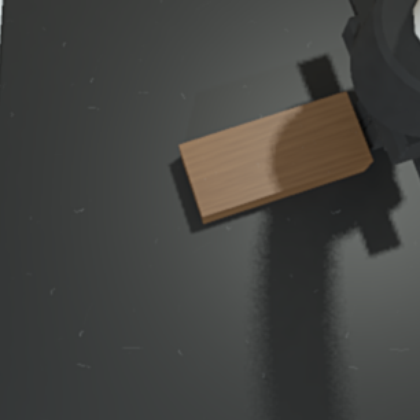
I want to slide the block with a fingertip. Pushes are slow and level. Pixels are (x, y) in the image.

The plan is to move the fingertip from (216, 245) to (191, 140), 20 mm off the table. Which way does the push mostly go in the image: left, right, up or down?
up

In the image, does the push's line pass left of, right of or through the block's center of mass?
Left of it

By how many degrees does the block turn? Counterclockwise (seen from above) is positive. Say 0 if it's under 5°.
-48
